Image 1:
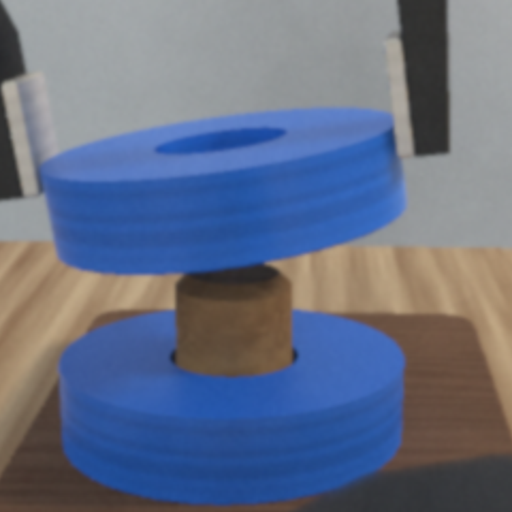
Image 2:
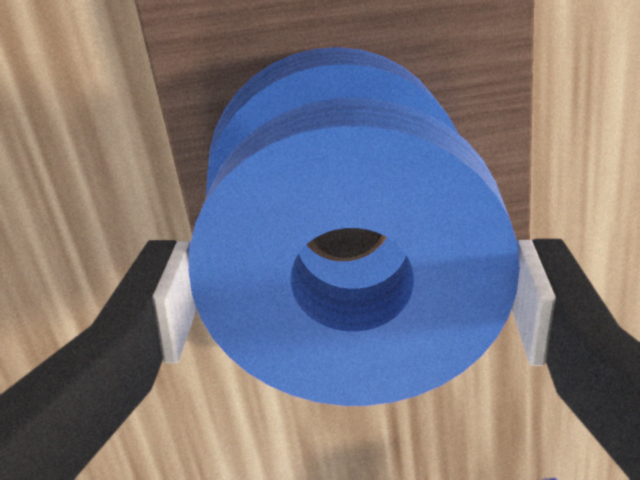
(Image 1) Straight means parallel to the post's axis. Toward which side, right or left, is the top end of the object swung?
left
